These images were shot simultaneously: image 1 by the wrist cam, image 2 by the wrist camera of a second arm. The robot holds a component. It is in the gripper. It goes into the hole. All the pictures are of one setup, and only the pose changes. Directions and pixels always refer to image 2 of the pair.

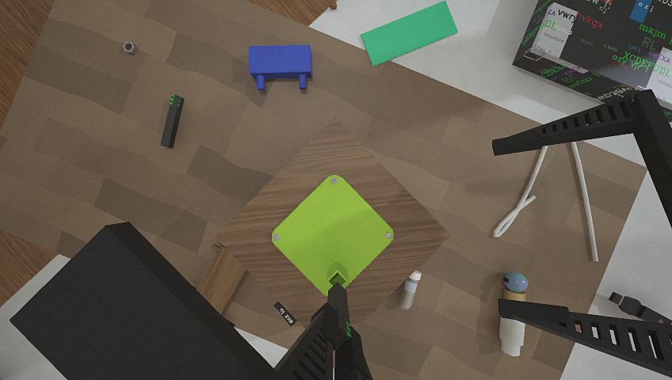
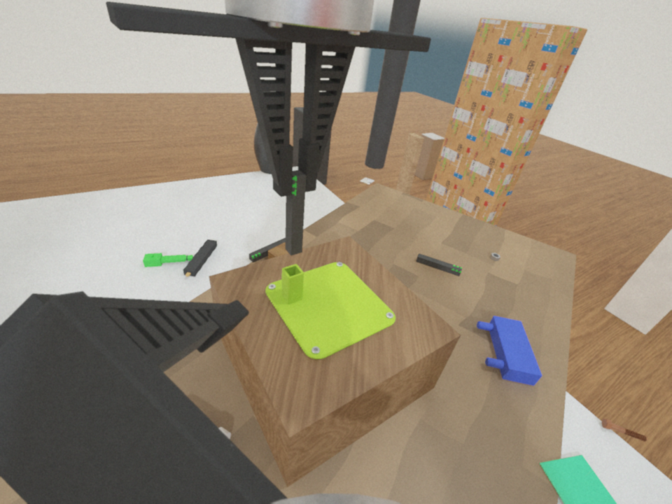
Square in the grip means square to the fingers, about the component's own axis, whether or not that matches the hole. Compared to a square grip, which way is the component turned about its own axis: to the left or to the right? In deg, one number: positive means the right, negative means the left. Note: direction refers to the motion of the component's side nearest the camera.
0
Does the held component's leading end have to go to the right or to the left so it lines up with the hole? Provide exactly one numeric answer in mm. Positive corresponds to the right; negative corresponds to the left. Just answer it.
0.0
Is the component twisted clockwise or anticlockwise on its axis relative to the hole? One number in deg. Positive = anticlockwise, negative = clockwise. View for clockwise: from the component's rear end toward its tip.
0
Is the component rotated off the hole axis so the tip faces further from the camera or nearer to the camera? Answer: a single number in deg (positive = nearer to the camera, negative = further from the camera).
0
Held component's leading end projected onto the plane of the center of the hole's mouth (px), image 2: [292, 270]
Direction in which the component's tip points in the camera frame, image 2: [-0.10, 0.80, 0.59]
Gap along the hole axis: 15.4 mm

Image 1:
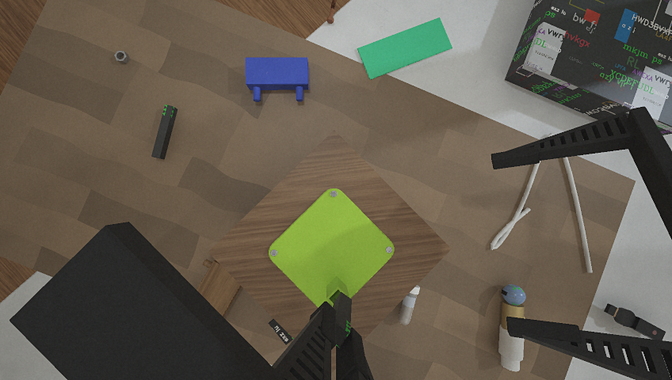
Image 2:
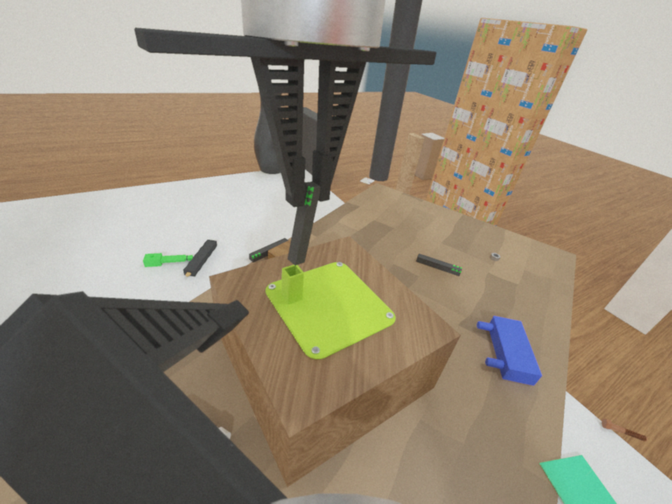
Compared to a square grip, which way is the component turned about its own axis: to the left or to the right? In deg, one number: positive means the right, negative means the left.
+11
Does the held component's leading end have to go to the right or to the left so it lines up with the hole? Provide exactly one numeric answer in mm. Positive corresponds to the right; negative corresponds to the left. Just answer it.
-1.6
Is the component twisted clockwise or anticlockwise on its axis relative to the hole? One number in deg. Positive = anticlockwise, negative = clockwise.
+11
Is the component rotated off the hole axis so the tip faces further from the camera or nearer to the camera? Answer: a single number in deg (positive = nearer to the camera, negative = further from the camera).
+4
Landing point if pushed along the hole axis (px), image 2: [295, 274]
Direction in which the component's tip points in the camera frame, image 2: [-0.23, 0.83, 0.51]
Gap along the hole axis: 10.0 mm

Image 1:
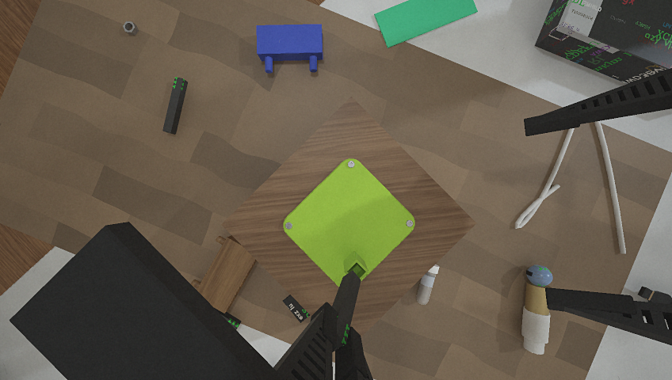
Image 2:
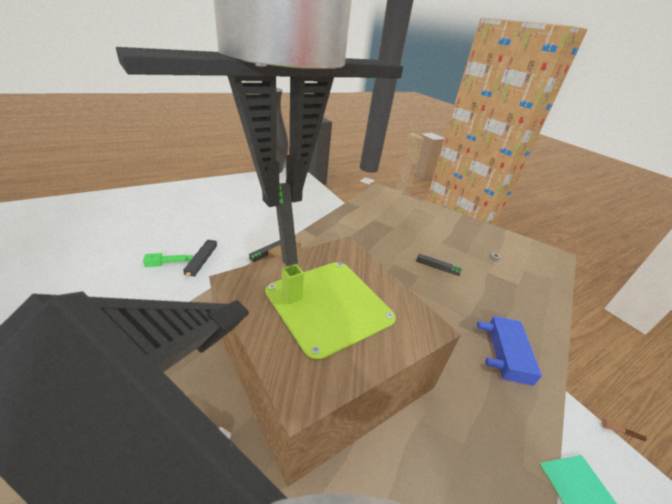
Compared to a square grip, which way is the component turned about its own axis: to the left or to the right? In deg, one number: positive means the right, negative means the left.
-5
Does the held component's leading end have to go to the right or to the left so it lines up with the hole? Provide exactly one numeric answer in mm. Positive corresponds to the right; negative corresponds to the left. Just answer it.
+1.8
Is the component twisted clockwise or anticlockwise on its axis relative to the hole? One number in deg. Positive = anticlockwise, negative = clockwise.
-5
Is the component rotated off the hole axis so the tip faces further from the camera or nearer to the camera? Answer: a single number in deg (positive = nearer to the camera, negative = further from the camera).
+15
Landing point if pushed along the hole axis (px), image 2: [290, 267]
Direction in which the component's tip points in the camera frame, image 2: [0.05, 0.93, 0.37]
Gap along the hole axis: 3.3 mm

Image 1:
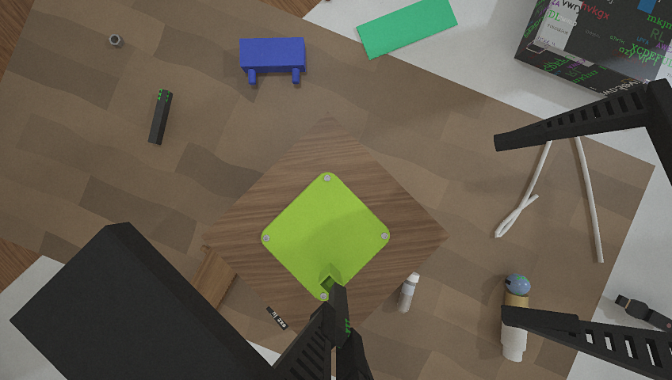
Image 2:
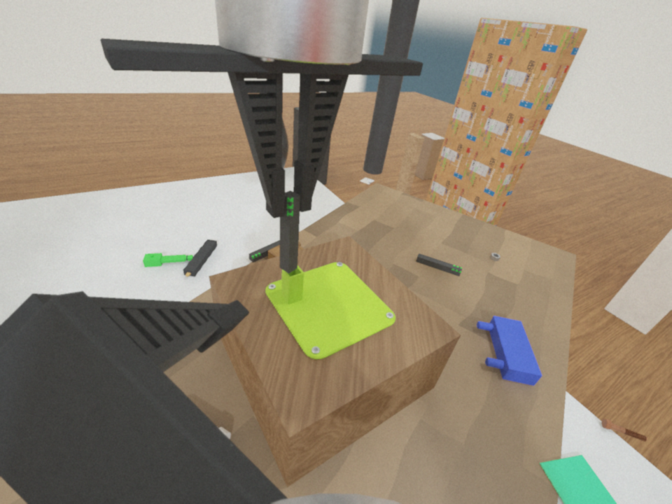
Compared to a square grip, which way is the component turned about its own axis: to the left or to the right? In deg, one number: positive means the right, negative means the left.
+19
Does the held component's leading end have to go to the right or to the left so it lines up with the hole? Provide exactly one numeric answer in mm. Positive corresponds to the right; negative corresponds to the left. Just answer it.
+2.7
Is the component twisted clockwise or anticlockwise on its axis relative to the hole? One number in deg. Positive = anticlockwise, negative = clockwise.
+19
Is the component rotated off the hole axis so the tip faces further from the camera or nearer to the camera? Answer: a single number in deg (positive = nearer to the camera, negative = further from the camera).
0
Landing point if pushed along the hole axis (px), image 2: [288, 275]
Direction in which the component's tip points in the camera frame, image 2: [-0.10, 0.80, 0.59]
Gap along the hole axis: 5.4 mm

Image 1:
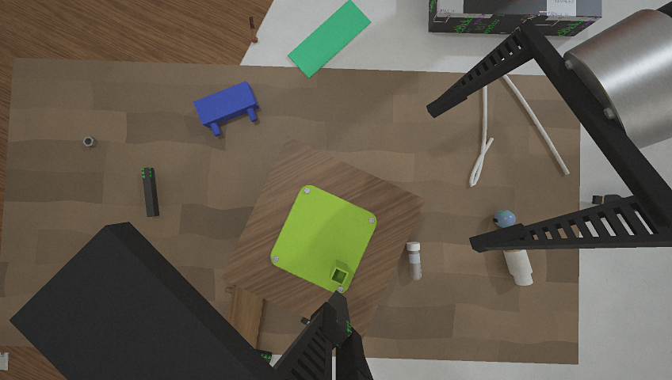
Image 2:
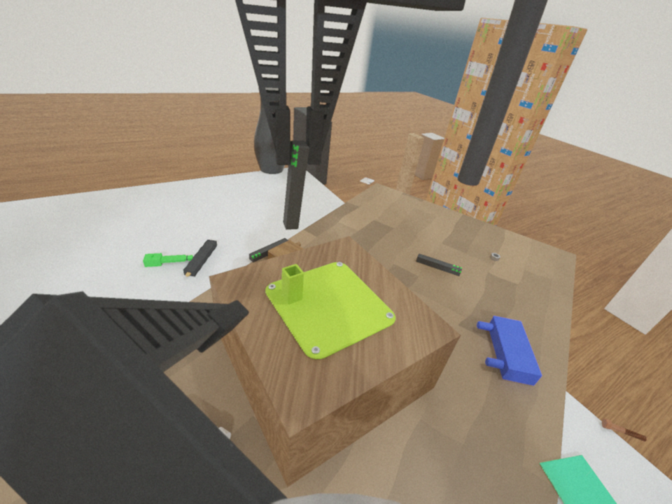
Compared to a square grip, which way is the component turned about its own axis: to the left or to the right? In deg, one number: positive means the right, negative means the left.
+7
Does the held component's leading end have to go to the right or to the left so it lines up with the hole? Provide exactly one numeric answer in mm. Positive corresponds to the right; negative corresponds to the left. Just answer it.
+2.2
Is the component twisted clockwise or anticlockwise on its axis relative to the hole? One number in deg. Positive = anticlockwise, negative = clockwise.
-13
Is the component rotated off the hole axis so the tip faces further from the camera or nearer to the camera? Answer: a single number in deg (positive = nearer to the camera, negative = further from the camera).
-4
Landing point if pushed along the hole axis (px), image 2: [289, 267]
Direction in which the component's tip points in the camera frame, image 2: [-0.18, 0.76, 0.63]
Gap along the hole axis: 30.8 mm
